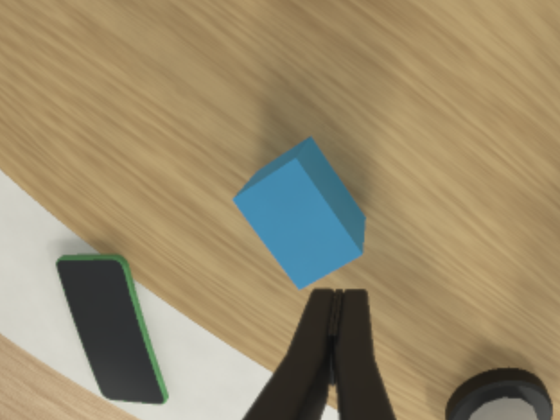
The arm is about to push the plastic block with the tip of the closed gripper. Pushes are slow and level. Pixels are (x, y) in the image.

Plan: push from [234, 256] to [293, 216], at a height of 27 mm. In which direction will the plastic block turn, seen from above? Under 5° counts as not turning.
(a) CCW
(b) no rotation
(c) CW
b
